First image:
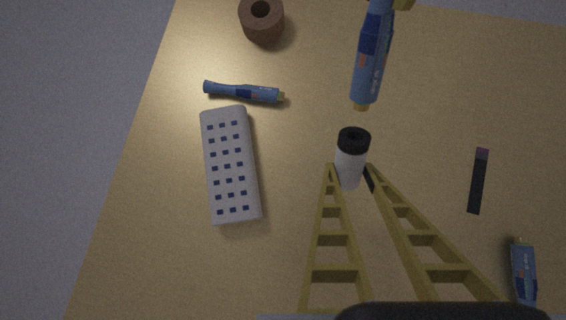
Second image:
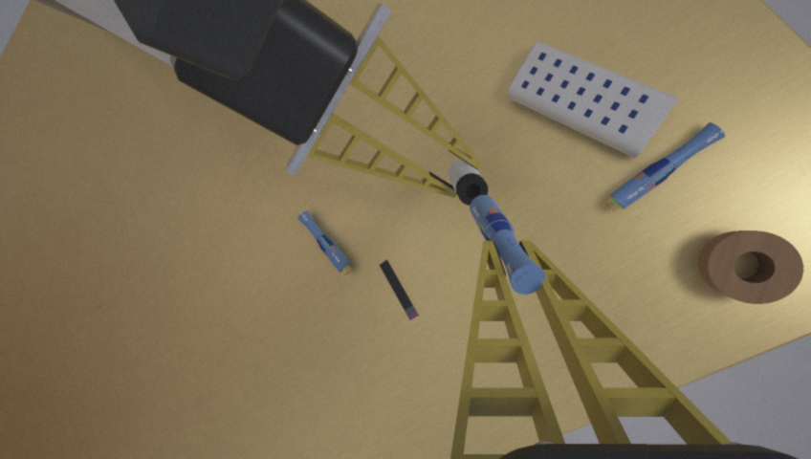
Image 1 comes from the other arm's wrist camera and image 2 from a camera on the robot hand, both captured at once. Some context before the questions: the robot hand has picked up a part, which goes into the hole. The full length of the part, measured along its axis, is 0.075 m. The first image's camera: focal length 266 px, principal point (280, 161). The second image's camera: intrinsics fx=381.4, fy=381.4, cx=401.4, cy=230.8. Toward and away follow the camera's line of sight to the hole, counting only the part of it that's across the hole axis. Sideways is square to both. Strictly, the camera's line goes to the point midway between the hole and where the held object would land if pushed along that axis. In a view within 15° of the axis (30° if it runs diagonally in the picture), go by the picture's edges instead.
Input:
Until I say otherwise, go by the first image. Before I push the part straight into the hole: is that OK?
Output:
Yes. It's lined up and straight, so guide it straight in.
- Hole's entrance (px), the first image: (354, 135)
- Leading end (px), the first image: (360, 107)
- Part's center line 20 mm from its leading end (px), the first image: (368, 69)
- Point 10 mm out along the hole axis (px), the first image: (358, 120)
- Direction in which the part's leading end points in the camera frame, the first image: [0.02, 0.74, 0.67]
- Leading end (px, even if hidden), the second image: (479, 202)
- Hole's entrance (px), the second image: (473, 191)
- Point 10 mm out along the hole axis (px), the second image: (476, 197)
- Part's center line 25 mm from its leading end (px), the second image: (492, 222)
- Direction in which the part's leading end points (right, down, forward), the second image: [-0.05, -0.44, 0.90]
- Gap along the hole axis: 18 mm
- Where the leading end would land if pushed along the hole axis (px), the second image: (472, 191)
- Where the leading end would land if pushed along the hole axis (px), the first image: (355, 135)
